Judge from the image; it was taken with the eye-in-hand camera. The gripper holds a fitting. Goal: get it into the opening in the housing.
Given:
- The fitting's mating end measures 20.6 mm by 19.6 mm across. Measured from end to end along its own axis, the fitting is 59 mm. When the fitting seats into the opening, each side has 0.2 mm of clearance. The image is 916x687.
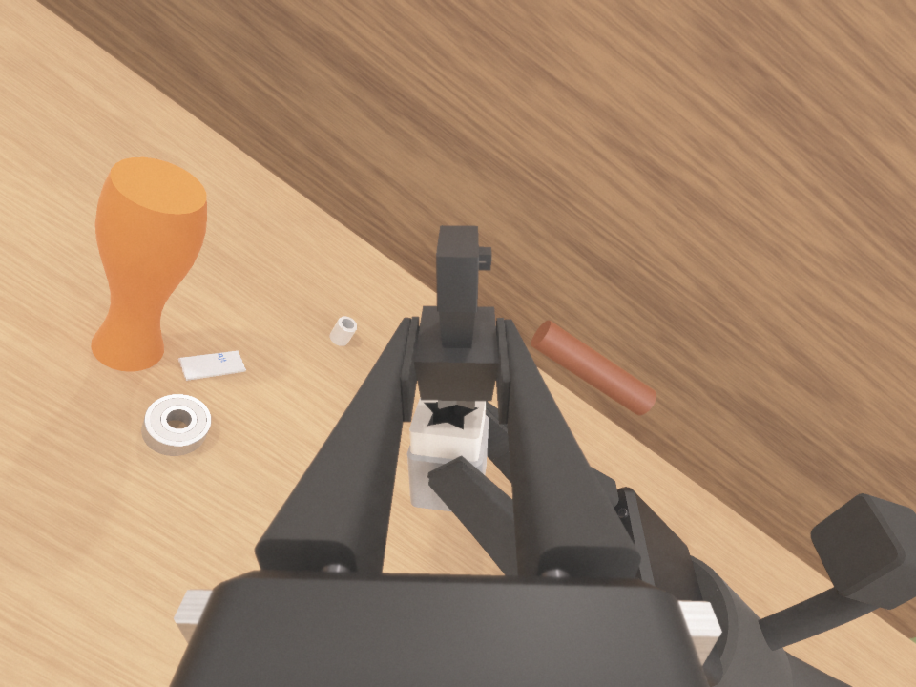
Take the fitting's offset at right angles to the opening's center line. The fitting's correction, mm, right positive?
-2.8 mm

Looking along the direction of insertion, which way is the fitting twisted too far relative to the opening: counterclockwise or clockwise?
counterclockwise
